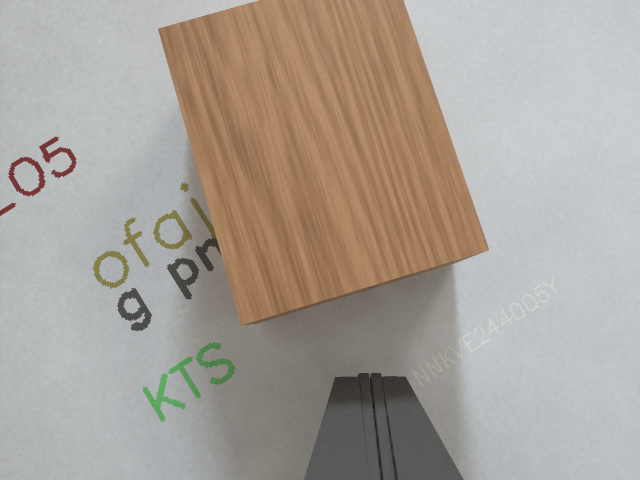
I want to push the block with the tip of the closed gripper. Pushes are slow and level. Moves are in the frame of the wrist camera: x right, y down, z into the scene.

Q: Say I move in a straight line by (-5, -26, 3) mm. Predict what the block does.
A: It slides along with almost no turn.
